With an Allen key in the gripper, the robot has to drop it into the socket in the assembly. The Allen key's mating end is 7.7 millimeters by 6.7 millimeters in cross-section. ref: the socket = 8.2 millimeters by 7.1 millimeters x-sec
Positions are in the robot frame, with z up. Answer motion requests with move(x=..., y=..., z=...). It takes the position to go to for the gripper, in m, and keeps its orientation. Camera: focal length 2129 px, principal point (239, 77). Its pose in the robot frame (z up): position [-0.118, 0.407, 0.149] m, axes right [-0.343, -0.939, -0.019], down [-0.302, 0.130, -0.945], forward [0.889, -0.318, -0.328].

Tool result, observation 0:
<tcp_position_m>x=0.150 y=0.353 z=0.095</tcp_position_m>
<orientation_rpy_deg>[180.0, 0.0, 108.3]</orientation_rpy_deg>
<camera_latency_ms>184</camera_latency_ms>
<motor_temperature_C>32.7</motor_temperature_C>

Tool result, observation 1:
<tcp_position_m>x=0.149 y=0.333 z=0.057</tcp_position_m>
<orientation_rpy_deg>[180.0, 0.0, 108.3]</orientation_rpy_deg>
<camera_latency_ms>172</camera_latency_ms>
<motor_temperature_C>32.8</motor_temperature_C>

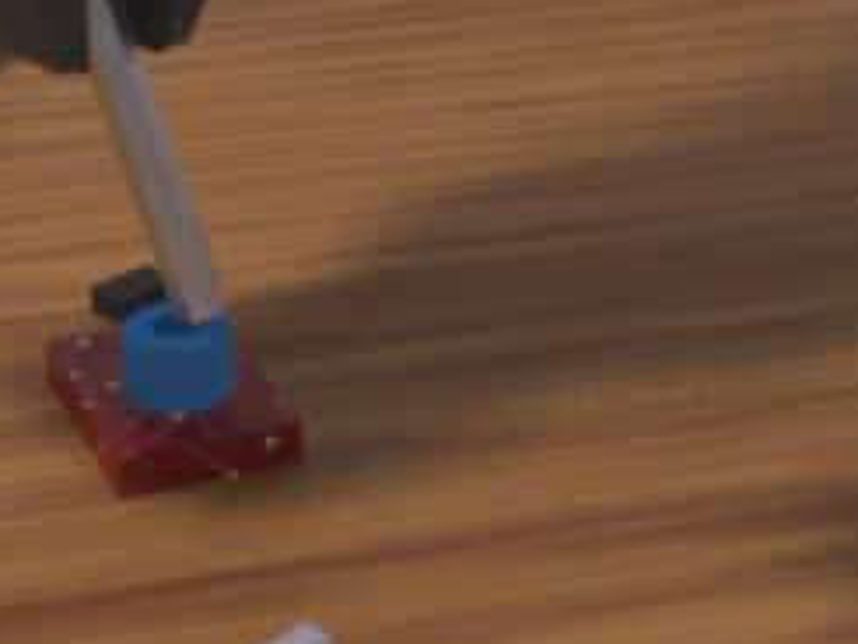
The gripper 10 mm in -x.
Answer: move(x=0.139, y=0.333, z=0.057)
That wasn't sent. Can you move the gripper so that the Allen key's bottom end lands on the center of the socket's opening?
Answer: move(x=0.150, y=0.337, z=0.056)
